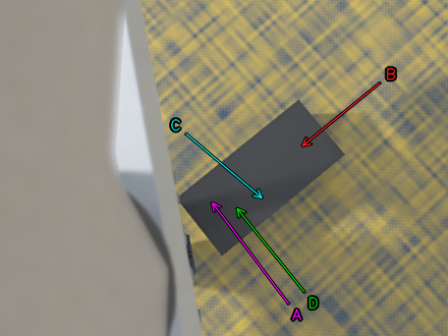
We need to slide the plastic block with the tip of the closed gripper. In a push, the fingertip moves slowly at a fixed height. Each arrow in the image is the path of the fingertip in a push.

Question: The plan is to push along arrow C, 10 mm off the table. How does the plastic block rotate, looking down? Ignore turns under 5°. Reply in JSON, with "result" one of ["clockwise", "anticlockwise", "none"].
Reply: {"result": "anticlockwise"}
